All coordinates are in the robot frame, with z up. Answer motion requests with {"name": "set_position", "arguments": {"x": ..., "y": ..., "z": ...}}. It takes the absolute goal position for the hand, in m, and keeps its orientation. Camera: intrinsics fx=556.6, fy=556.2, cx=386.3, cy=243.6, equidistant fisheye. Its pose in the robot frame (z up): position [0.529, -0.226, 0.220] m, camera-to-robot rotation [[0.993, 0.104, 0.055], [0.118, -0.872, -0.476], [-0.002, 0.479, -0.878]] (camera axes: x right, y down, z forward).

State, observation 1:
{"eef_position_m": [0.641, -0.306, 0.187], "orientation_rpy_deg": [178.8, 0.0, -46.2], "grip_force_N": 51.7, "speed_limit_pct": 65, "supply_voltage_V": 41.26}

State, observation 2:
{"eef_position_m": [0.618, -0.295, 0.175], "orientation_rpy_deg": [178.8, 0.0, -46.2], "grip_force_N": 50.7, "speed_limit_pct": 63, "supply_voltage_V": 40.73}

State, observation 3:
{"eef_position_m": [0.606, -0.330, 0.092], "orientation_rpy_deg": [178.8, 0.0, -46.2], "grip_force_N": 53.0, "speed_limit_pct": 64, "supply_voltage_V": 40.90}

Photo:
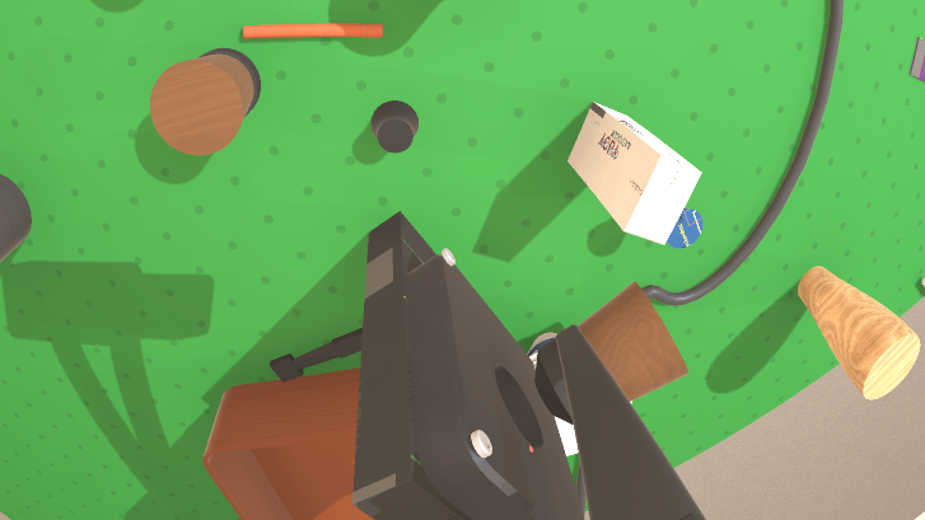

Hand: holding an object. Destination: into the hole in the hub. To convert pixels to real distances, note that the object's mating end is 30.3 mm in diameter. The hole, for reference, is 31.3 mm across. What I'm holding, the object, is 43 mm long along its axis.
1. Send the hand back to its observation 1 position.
{"name": "set_position", "arguments": {"x": 0.641, "y": -0.306, "z": 0.187}}
